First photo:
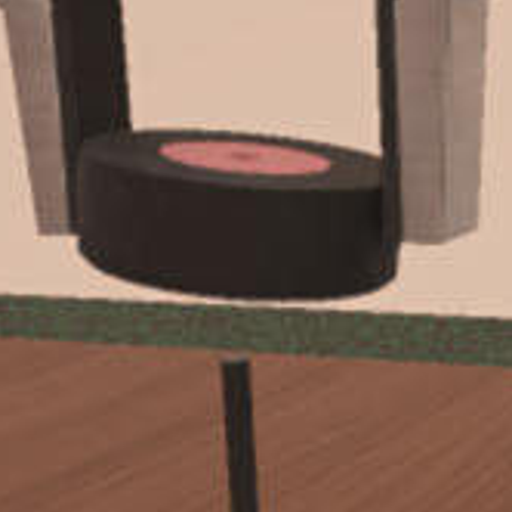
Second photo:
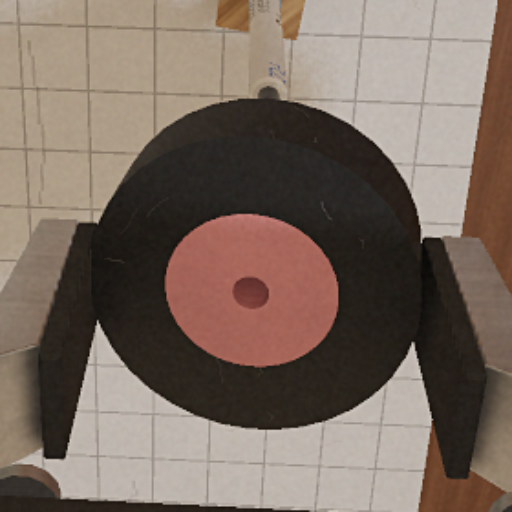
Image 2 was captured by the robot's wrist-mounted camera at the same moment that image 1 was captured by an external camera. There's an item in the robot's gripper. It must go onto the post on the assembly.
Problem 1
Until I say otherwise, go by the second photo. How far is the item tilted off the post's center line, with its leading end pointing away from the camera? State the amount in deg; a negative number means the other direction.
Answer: 1

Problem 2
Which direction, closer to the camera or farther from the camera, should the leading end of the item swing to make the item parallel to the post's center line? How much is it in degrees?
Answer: 1° closer

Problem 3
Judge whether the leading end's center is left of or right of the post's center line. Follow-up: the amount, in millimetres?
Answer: 1.1 mm left

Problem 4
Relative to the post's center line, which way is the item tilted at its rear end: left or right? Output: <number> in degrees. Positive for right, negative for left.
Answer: -8

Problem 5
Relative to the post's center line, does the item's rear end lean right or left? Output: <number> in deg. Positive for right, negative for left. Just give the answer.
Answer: -8

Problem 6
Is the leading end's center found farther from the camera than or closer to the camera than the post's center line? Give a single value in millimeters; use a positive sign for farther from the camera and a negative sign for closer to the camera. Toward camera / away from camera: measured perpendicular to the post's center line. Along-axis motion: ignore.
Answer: 0.5

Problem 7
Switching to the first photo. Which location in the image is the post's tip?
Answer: (234, 358)

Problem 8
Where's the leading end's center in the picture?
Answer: (239, 264)

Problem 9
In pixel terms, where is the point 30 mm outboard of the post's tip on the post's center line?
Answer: (218, 104)

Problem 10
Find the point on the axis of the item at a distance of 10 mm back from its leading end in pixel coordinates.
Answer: (244, 181)

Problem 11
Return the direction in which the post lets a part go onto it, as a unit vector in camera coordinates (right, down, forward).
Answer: [0.03, 0.95, 0.30]

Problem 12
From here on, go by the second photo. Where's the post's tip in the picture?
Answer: (272, 197)

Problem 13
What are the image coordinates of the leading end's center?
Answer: (265, 241)

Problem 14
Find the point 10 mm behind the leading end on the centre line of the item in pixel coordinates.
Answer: (254, 280)

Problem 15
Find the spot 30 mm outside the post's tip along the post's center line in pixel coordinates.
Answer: (277, 319)

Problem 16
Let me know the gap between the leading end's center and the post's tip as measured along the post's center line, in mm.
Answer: 11.3

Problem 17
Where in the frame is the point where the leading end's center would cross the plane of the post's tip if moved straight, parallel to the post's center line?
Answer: (264, 201)

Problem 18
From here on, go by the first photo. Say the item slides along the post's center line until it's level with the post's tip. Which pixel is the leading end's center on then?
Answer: (245, 357)
